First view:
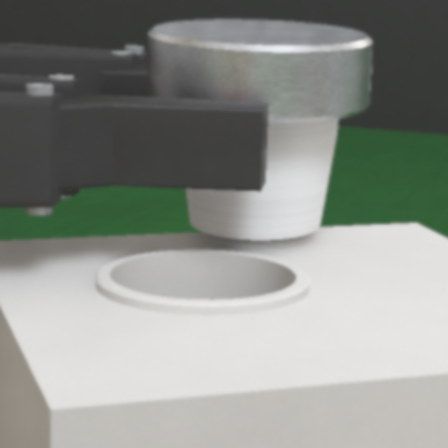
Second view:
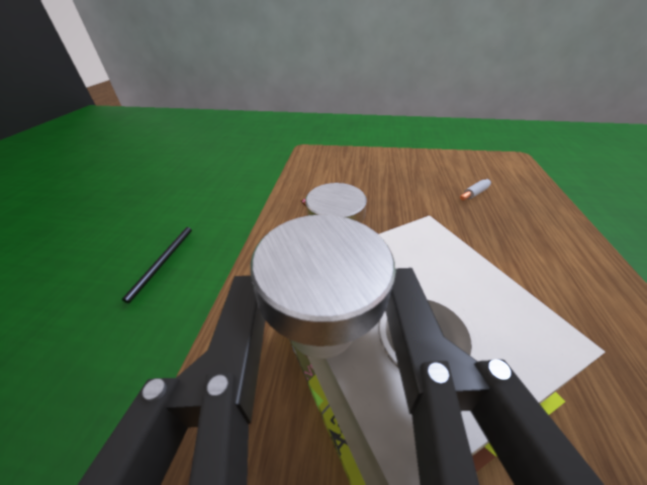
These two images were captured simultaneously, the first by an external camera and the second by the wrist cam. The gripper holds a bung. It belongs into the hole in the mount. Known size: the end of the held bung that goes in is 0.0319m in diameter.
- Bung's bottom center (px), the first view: (255, 222)
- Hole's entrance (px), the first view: (204, 274)
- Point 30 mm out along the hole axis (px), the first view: (209, 104)
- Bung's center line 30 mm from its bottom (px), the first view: (259, 78)
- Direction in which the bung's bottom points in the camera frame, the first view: [-0.04, 0.98, 0.20]
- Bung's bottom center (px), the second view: (322, 326)
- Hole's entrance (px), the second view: (427, 332)
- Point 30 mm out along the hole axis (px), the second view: (446, 283)
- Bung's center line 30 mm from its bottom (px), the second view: (323, 276)
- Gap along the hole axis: 0.8 mm
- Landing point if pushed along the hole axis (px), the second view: (322, 327)
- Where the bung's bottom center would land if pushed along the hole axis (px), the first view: (255, 225)
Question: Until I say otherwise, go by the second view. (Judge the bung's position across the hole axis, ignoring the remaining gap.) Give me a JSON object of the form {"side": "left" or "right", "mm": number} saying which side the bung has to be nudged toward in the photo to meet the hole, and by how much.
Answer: {"side": "right", "mm": 40.6}
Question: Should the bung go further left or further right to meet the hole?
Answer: right
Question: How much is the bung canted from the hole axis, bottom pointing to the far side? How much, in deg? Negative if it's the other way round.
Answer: -0.8
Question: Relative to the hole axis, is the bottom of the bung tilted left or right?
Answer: Left
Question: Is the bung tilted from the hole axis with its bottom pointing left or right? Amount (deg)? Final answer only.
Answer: Left, 2.5 degrees
